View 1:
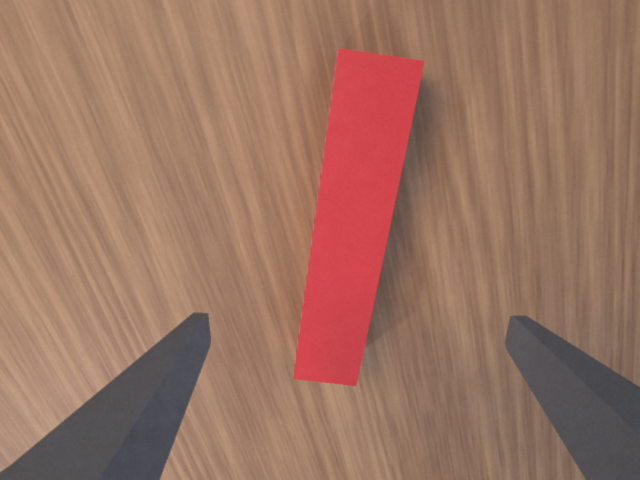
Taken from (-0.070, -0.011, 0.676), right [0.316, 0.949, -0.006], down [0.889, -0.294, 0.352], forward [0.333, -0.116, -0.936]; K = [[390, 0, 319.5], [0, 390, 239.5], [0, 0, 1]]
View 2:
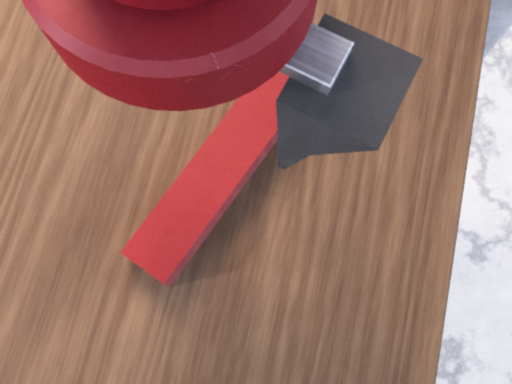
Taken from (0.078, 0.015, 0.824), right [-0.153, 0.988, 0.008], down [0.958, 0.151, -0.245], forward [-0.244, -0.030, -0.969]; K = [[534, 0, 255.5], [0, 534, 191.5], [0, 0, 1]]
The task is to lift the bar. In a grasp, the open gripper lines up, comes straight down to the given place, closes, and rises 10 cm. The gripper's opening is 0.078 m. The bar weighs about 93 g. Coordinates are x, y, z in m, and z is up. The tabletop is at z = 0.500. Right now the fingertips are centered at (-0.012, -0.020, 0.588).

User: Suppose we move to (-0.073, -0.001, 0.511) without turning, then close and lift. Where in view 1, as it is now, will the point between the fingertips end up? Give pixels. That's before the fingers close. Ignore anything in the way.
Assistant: (344, 78)

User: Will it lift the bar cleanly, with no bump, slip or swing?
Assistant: Yes.

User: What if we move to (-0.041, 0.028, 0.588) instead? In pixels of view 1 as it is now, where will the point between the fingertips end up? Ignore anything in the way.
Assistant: (526, 169)

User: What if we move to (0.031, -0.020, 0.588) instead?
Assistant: (399, 447)

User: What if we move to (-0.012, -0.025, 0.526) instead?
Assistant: (334, 246)

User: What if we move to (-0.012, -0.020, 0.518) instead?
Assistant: (344, 237)
